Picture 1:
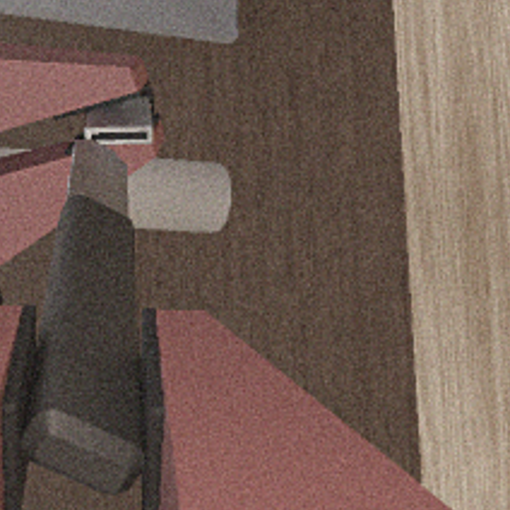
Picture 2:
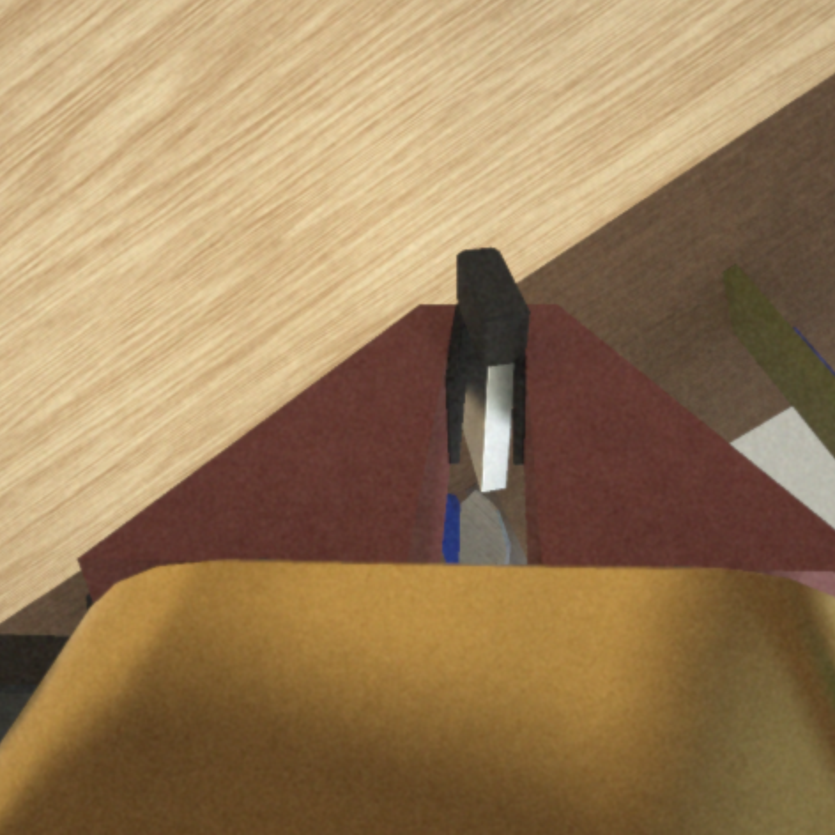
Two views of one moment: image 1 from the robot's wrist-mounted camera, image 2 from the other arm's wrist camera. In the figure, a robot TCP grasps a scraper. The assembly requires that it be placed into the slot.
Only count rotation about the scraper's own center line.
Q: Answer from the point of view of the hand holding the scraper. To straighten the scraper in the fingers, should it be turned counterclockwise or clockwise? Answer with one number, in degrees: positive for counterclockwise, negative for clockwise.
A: 26.4

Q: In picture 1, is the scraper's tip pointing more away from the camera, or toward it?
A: Away

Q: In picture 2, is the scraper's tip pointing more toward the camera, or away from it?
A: Toward

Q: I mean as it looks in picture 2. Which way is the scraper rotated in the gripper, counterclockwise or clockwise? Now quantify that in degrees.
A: Counterclockwise, 26.4 deg
